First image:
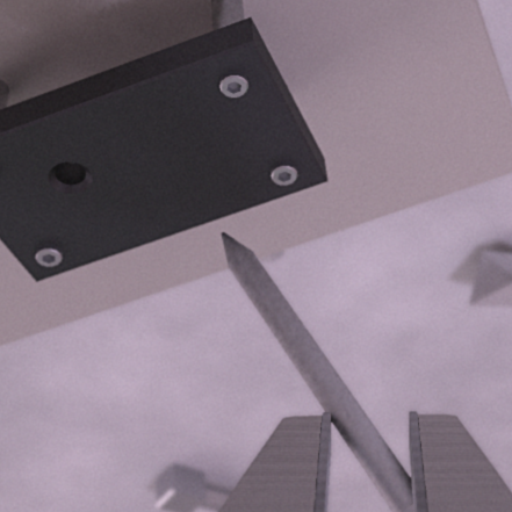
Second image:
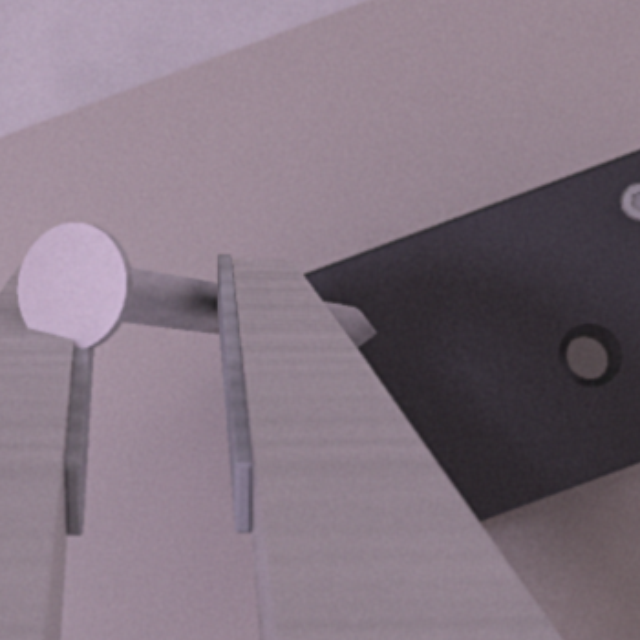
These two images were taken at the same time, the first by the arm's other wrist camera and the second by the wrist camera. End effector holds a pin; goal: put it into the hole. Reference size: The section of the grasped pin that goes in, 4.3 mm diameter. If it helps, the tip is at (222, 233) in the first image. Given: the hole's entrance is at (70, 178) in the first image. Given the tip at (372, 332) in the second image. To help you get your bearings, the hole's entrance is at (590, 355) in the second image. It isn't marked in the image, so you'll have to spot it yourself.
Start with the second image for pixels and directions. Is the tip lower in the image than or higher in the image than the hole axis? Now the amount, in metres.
higher, 0.0014 m

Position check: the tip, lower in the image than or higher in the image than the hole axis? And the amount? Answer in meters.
higher, 0.0014 m

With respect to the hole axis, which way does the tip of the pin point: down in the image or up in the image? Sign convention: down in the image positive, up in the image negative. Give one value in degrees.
-1

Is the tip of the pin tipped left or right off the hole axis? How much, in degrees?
right, 22°

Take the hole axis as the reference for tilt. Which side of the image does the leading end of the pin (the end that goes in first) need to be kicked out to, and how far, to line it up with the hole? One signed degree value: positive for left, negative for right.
22°
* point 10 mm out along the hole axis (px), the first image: (67, 223)
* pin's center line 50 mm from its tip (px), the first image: (390, 478)
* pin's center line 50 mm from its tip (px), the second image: (125, 294)
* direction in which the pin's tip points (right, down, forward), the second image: [0.47, 0.20, 0.86]
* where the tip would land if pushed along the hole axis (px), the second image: (374, 343)
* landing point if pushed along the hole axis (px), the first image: (218, 172)

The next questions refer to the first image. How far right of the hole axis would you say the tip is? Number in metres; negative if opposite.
0.0227
